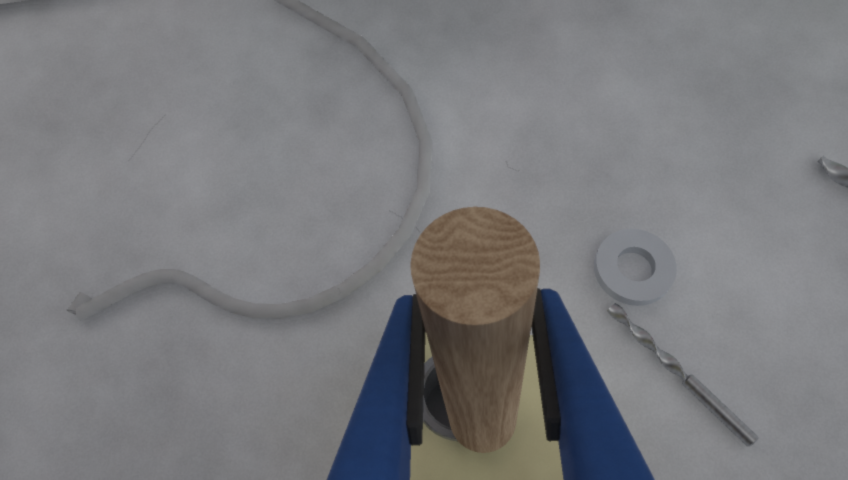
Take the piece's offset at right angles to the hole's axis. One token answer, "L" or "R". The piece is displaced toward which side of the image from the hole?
R
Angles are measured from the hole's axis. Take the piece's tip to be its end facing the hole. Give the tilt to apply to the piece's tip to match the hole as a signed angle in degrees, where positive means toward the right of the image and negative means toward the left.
-4°
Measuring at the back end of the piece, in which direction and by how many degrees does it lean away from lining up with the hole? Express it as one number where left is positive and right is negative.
+4°
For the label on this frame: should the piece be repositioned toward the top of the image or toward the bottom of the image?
Top
